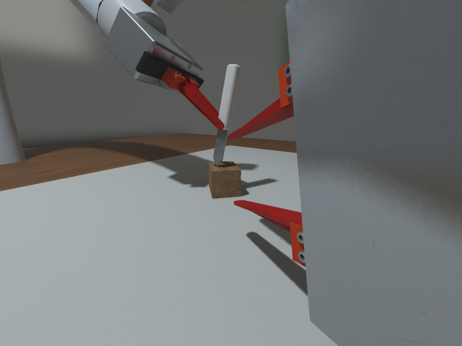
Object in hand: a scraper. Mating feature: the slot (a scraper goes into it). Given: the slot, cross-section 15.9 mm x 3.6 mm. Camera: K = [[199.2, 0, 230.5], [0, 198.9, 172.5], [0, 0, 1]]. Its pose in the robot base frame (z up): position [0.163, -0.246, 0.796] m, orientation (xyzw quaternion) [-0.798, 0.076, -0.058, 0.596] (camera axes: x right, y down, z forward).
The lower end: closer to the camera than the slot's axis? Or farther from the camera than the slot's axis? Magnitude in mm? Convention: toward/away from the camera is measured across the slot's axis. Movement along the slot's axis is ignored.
Can't tell exactly from this view: probably between 28.0 mm closer and 5.0 mm closer. A closer look or another angle would help.
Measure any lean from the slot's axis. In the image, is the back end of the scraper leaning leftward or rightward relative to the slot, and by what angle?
Rightward, 11°
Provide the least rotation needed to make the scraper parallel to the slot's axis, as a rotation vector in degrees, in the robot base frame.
[1, -11, 0]
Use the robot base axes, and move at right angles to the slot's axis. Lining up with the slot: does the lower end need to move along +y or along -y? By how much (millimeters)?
Unclear from this view: somewhere between 9.0 mm +y and 30.0 mm +y. I'd look again from closer, or from another side.
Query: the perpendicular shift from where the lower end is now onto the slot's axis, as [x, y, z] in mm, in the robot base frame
[0.0, 11.6, 0.0]
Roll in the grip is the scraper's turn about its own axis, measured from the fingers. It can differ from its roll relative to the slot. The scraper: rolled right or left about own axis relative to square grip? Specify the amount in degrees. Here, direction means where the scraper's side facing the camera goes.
Unclear from this view: probably between 21 degrees left and 20 degrees right. I'd look again from closer, or from another side.
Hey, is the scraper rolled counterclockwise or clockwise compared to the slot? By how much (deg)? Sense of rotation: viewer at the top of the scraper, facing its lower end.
Unclear from this view: probably between 7 degrees counterclockwise and 48 degrees counterclockwise. I'd look again from closer, or from another side.
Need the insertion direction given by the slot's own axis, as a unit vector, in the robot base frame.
[0.00, 0.00, -1.00]
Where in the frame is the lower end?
[216, 164]
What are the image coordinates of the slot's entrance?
[215, 164]
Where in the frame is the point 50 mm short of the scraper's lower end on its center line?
[223, 124]
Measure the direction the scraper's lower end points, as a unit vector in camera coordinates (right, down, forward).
[-0.19, 0.96, 0.23]
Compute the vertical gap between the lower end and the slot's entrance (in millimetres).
3.2 mm
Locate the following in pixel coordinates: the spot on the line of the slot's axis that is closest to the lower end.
[215, 162]
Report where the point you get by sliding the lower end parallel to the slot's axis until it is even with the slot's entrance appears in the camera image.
[216, 167]
